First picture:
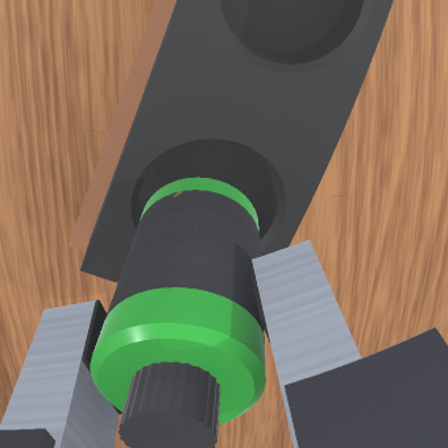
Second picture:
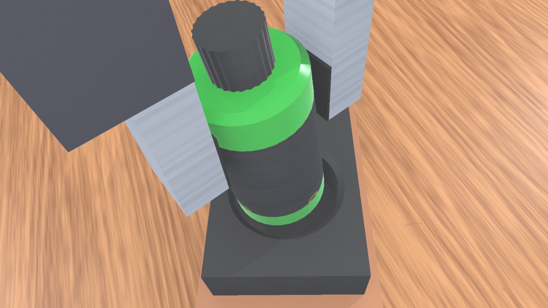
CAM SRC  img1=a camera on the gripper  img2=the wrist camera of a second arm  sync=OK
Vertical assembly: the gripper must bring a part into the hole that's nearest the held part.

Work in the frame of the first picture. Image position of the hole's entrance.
(209, 209)
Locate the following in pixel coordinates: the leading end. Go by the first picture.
(200, 223)
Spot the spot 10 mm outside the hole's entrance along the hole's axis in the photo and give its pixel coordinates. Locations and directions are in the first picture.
(210, 226)
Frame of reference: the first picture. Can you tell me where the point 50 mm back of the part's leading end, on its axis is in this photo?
(181, 350)
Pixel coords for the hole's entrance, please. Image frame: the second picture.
(285, 185)
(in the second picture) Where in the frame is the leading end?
(280, 186)
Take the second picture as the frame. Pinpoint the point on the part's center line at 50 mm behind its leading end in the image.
(251, 96)
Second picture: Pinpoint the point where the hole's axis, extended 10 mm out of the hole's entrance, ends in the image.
(284, 170)
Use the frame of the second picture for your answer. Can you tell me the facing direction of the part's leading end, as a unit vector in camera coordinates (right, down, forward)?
[0.16, 0.53, 0.83]
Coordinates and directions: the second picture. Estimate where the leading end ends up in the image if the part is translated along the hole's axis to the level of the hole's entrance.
(281, 192)
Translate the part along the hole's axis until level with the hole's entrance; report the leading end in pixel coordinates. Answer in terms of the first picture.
(199, 216)
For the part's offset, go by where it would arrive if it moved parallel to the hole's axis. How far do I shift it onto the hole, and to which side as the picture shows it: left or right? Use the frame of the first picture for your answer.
2.9 mm to the right
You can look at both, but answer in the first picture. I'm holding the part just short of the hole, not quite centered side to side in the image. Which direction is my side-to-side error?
Leftward.
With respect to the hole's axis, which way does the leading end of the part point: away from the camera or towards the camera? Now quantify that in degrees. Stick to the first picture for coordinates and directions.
Towards, 1°
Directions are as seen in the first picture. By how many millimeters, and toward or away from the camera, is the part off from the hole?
2.1 mm away from the camera.
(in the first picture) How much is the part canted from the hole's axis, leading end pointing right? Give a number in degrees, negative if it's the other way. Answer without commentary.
6
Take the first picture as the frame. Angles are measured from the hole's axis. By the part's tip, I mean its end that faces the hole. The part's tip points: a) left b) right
b
